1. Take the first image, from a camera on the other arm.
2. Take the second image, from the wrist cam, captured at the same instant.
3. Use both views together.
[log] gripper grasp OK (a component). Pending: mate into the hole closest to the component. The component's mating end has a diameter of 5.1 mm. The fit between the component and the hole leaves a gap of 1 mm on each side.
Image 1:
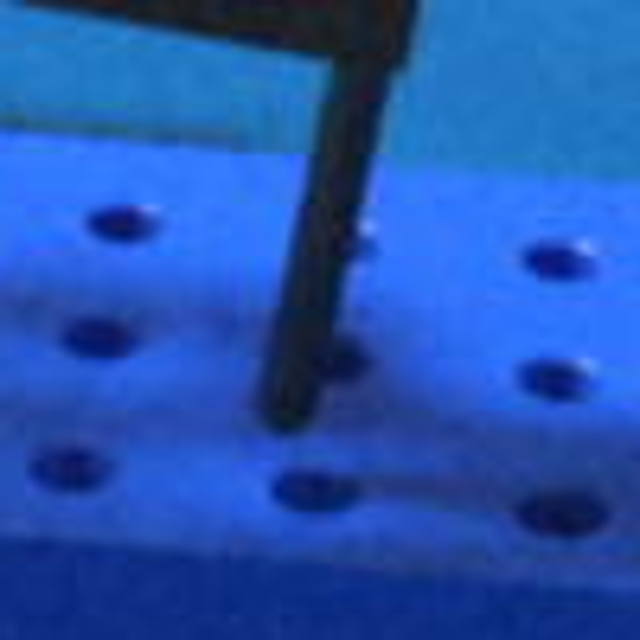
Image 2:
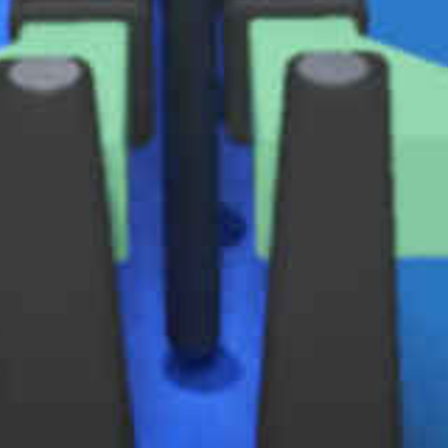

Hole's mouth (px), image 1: (314, 488)
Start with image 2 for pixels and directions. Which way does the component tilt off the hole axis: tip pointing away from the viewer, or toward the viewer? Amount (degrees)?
Toward, 8.0 degrees
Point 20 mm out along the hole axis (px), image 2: (215, 196)
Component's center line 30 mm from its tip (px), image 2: (188, 57)
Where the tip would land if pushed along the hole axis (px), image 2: (191, 386)
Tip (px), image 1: (279, 432)
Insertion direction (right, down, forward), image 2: [-0.06, 0.83, 0.56]
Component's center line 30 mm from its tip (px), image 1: (354, 100)
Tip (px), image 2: (193, 351)
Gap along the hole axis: 4 mm
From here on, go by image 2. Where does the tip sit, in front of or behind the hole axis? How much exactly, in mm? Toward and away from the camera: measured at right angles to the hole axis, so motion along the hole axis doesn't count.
In front, 3 mm
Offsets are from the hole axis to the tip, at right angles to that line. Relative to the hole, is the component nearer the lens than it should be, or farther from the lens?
Nearer
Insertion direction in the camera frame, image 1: [-0.04, 0.92, 0.40]
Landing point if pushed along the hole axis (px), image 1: (276, 478)
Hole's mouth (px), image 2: (202, 363)
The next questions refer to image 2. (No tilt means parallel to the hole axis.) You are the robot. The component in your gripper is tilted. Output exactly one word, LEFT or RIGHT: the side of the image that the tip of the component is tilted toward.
RIGHT
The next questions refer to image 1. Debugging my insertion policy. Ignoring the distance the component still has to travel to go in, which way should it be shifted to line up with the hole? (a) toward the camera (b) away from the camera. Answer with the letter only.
a
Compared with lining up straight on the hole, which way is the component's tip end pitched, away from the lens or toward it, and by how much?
Toward the lens, 4.1°
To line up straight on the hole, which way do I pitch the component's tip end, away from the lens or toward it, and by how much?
Away from the lens, 4.1°
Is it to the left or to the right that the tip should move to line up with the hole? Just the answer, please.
Right
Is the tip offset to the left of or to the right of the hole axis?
Left
